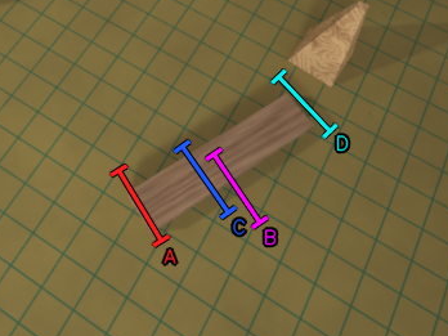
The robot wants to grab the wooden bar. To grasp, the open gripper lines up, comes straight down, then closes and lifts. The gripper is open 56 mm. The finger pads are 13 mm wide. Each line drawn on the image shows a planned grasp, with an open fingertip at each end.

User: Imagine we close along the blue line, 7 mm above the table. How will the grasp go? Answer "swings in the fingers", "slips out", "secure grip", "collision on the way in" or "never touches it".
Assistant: secure grip
